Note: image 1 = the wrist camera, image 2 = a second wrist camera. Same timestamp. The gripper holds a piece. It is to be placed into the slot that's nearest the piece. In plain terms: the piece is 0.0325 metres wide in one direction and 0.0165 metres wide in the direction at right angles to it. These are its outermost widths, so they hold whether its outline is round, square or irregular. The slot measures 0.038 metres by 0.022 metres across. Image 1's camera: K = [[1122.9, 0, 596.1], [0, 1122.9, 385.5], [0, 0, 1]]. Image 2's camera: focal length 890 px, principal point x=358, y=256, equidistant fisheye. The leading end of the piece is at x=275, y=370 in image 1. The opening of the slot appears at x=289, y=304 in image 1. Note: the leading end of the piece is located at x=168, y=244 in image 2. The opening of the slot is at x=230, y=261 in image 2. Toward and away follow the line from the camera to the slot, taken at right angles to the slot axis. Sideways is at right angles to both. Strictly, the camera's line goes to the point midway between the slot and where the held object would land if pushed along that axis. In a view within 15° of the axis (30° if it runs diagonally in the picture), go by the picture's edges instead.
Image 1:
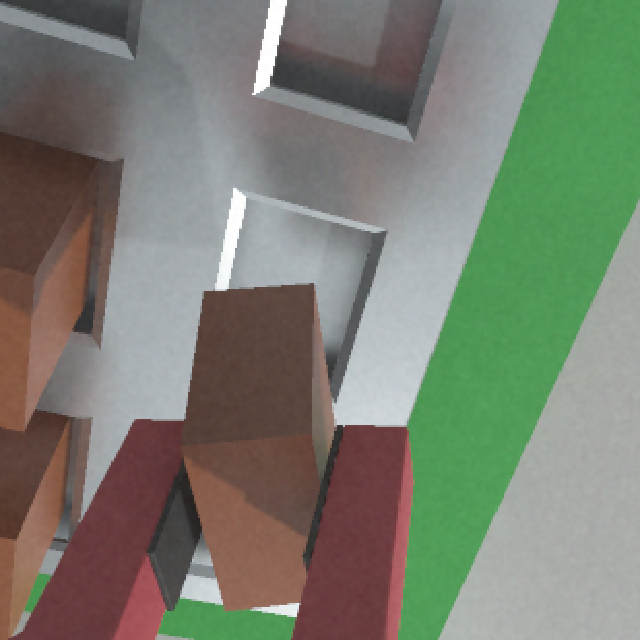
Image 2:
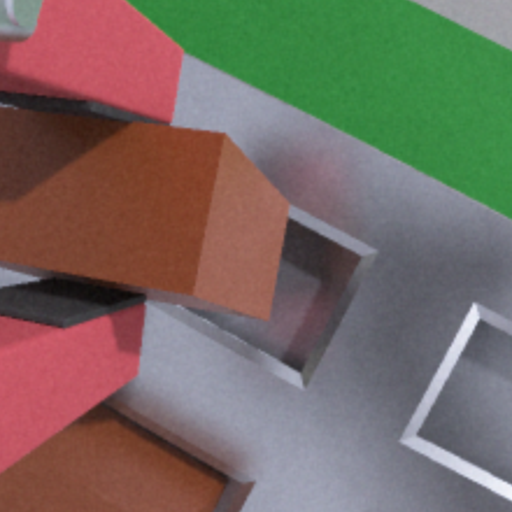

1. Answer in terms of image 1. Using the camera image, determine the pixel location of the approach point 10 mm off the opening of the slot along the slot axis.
x=280, y=338
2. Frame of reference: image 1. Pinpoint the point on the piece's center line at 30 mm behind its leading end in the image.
x=267, y=497
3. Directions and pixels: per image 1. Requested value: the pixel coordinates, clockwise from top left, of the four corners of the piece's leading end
x=204, y=291, x=314, y=282, x=338, y=439, x=240, y=449
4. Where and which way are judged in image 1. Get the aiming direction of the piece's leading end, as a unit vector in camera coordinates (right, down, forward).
[-0.18, -0.62, 0.77]
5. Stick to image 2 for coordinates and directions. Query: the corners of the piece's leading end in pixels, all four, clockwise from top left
x=79, y=173, x=290, y=204, x=268, y=321, x=56, y=282
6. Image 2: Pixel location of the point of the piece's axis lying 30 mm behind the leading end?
x=85, y=202
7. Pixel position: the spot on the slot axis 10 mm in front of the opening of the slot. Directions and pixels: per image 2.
x=215, y=260
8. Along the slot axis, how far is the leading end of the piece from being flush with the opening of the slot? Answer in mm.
23.1 mm
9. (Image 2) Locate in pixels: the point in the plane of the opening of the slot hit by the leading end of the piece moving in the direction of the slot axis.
x=210, y=248
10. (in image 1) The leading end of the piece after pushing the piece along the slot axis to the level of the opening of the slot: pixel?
x=295, y=287
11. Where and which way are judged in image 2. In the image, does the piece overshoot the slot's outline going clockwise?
No.
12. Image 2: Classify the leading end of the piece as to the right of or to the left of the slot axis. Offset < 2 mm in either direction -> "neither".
Left
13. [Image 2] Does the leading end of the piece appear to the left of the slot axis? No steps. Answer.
Yes
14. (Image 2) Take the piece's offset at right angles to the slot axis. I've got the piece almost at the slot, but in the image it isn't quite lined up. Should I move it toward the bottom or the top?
bottom
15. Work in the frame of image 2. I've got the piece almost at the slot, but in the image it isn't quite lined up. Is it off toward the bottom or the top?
top
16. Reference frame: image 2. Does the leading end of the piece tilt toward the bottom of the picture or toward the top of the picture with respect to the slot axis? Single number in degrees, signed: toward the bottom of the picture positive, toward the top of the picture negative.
7
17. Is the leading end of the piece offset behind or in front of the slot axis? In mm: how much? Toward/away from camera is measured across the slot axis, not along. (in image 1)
In front, 4.0 mm
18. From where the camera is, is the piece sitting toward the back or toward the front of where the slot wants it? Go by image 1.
front
